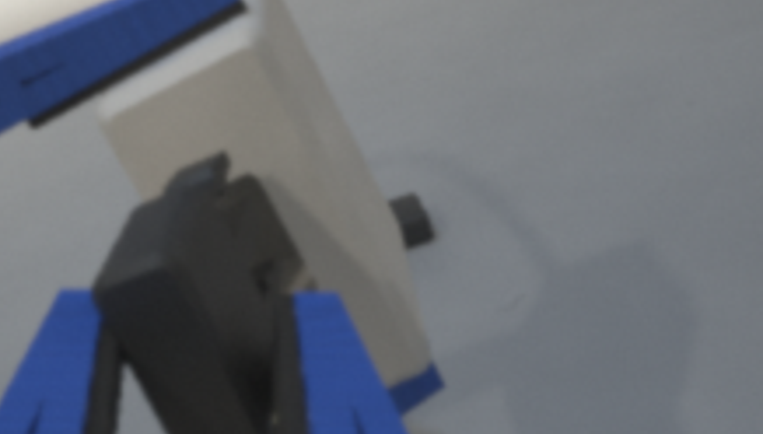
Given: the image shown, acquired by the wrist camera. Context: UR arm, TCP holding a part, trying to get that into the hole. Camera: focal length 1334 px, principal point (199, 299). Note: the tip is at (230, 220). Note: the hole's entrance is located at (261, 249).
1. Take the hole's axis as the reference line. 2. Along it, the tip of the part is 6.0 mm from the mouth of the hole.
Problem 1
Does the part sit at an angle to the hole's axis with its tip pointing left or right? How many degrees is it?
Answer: Right, 6 degrees

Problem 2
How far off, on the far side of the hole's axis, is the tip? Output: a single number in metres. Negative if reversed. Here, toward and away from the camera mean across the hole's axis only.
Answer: -0.006

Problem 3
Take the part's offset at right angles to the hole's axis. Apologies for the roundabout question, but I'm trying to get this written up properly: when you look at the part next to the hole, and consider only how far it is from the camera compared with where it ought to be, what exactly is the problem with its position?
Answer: It's too close to the camera

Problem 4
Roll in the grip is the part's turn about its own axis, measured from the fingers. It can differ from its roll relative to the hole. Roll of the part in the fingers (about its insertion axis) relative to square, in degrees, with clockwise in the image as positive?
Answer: -27°

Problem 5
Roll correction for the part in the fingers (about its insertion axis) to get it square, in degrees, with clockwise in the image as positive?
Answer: 27°
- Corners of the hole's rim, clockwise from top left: (196, 197), (253, 169), (325, 299), (269, 325)
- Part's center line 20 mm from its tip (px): (206, 292)
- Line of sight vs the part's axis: 23 degrees
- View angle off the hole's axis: 22 degrees
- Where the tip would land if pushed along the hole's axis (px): (231, 202)
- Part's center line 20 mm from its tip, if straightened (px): (226, 292)
